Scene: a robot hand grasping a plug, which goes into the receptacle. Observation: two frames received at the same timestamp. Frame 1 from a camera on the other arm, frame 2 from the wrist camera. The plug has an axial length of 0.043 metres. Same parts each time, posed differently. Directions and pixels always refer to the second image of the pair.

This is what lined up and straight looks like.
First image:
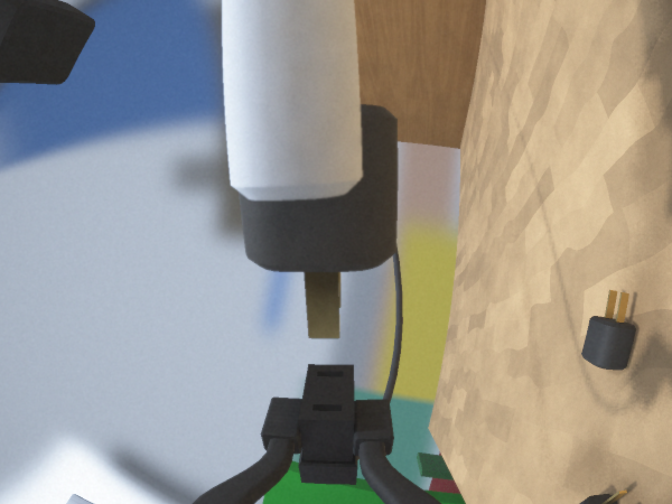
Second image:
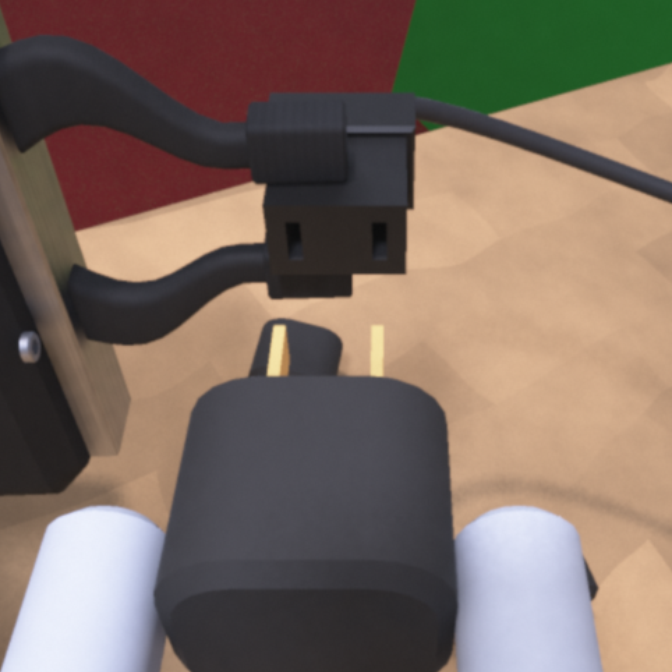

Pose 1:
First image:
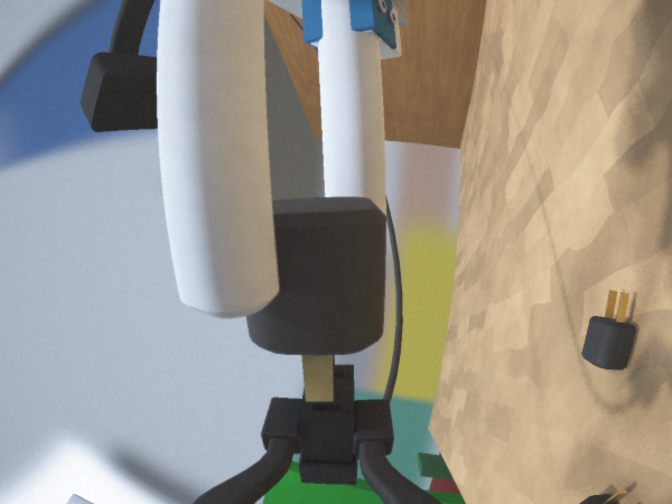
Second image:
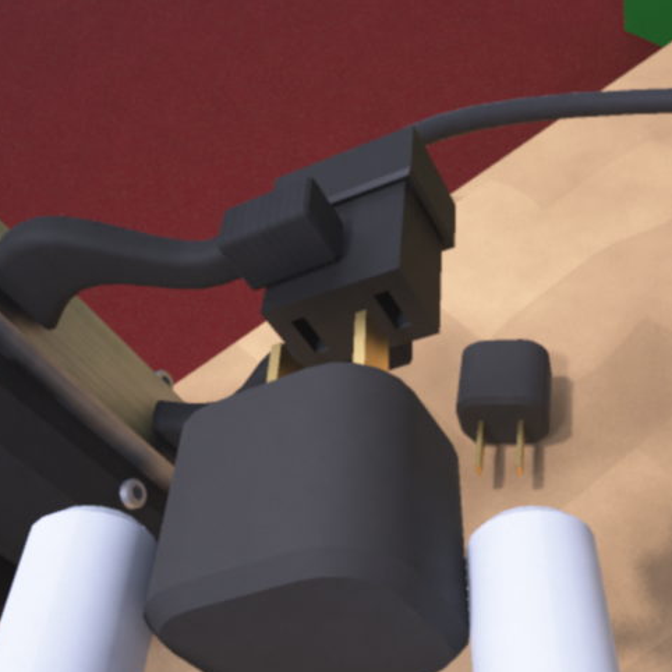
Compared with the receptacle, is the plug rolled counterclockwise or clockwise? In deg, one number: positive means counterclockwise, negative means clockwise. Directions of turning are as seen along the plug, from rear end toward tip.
1
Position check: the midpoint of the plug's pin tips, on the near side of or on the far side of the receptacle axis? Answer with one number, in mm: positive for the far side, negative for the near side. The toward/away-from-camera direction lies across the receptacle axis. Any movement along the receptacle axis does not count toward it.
-0.3
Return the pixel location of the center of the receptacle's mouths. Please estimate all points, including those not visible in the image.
(350,323)
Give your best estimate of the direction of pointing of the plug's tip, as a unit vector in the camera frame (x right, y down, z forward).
[0.00, -0.73, 0.68]

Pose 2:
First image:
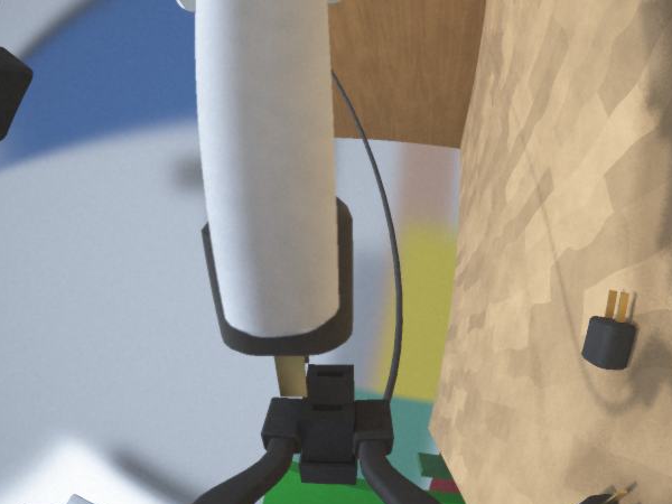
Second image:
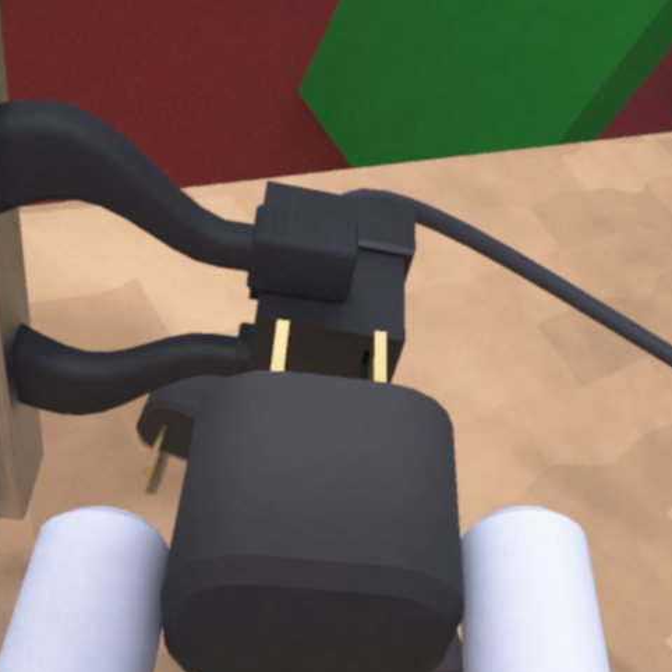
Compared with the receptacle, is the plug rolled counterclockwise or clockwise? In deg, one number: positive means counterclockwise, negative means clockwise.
4
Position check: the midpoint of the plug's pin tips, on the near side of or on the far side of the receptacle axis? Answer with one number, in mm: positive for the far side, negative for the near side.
-8.1
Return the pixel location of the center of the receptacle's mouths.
(323,360)
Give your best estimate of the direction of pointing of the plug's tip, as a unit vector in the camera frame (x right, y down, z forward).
[0.00, -0.73, 0.68]

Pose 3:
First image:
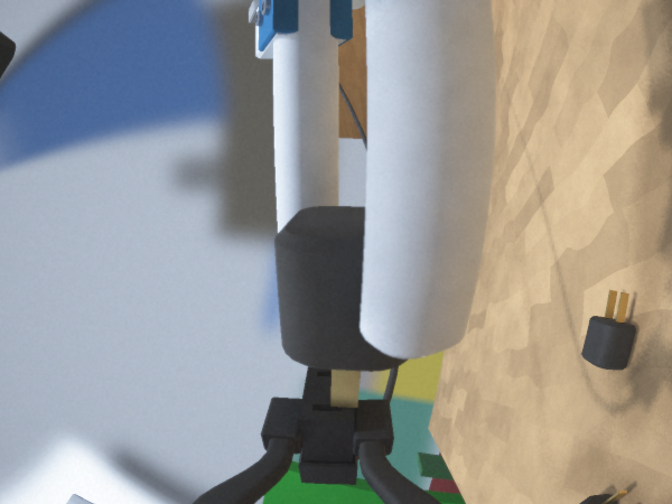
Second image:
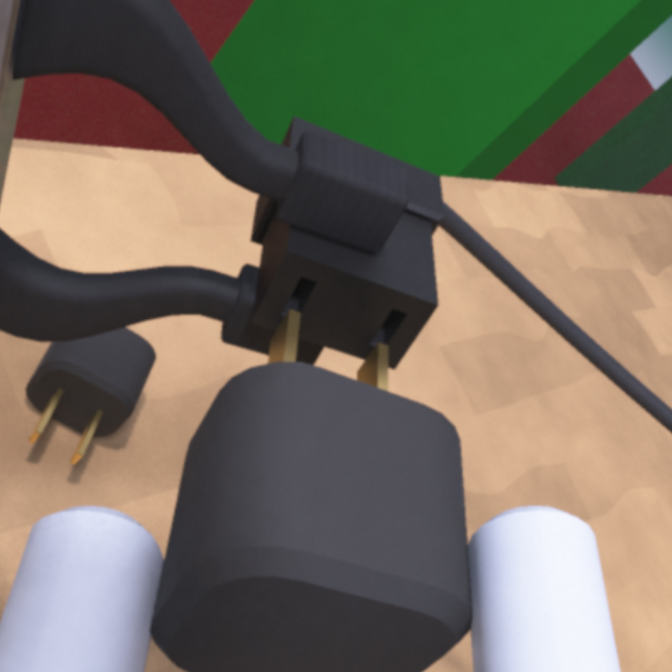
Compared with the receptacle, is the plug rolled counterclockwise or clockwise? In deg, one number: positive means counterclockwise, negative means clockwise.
-2
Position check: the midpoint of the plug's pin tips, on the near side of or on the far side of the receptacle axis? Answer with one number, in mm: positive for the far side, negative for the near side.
3.9
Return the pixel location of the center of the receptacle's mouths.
(344,314)
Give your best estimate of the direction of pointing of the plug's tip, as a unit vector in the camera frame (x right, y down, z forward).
[0.00, -0.73, 0.68]

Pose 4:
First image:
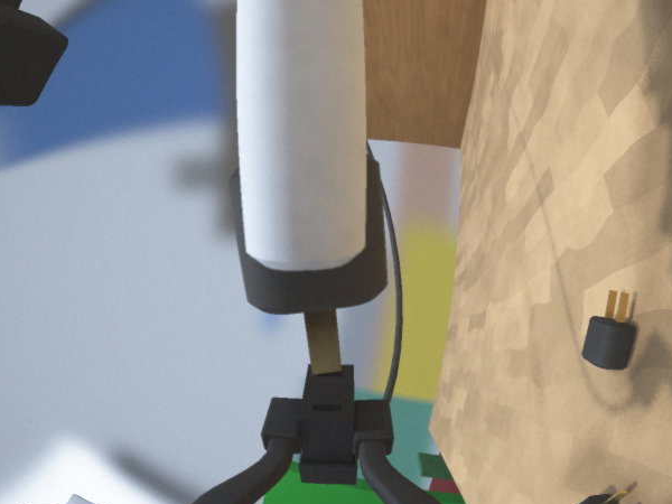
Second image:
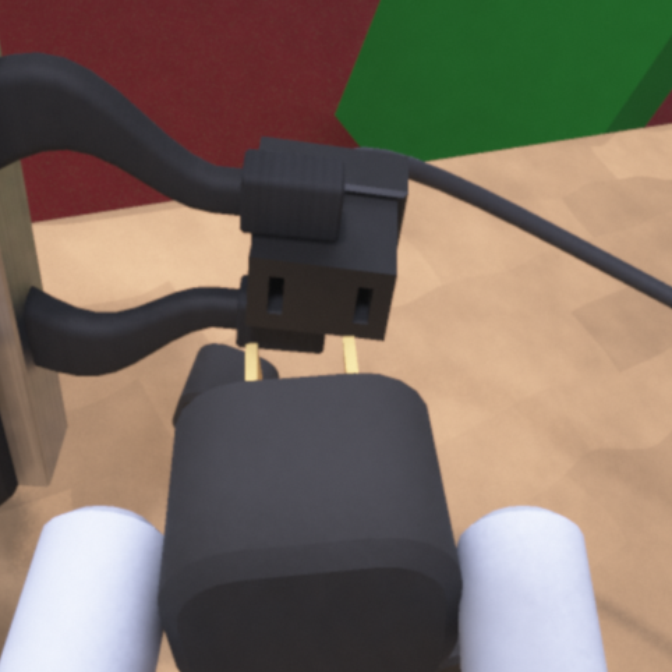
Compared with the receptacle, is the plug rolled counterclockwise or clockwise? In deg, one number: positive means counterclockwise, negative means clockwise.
9
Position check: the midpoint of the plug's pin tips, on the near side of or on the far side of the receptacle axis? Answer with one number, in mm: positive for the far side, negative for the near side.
-0.6
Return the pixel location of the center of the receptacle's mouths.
(319,301)
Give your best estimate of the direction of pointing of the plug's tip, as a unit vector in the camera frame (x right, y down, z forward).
[-0.11, -0.67, 0.73]

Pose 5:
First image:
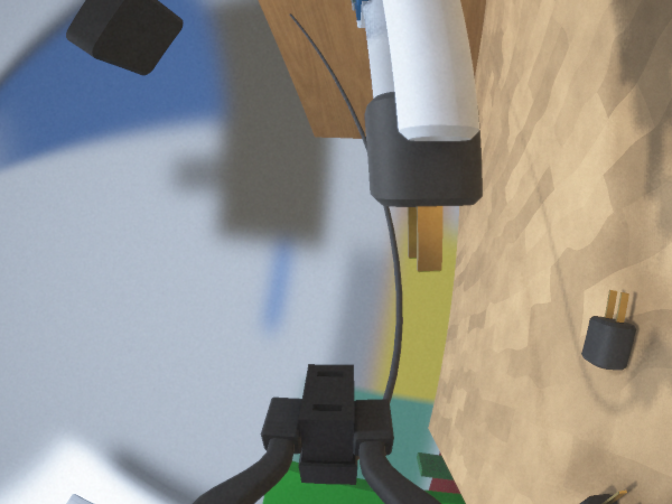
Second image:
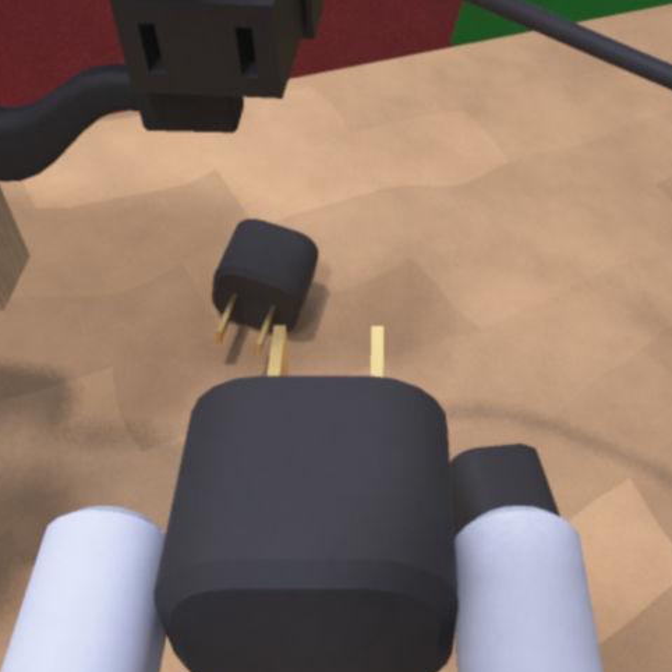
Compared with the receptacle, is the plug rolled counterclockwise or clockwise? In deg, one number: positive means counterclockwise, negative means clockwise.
0
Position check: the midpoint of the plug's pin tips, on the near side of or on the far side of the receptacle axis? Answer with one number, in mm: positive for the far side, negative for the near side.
17.7
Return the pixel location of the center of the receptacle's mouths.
(199,51)
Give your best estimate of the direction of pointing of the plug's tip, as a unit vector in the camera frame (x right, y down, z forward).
[0.00, -0.73, 0.68]
